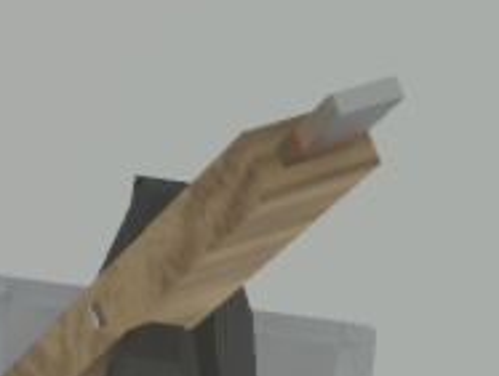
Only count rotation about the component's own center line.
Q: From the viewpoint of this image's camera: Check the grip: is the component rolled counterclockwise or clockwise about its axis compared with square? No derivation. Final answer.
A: counterclockwise

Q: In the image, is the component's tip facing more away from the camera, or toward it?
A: toward

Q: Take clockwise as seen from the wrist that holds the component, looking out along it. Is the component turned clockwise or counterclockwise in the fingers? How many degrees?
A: 30.6° clockwise

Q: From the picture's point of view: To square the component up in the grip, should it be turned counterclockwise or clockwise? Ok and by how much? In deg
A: 30.6° clockwise

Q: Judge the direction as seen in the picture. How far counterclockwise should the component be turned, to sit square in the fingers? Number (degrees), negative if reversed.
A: -30.6
